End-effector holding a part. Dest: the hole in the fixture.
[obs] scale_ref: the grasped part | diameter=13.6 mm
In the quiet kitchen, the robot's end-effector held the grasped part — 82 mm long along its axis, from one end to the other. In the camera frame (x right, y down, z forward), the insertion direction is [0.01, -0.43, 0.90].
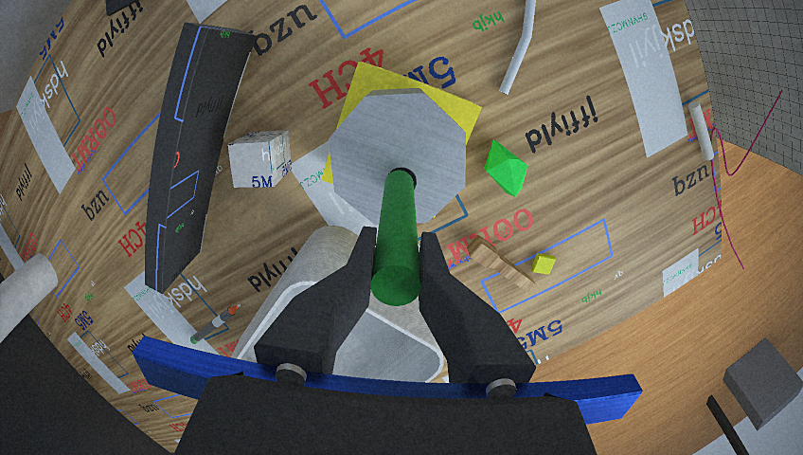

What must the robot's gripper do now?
Move the part 1.0 mm right and 0.5 mm closer to the camera. Then slide it straight in.
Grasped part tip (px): [399, 183]
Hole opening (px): [401, 181]
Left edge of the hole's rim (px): [386, 181]
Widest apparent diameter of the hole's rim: 29 px
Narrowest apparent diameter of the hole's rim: 27 px
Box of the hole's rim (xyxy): [386, 167, 415, 195]
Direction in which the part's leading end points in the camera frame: [0.01, -0.44, 0.90]
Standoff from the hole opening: 1.4 mm
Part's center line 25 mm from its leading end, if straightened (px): [398, 203]
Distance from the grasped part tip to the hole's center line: 1.2 mm
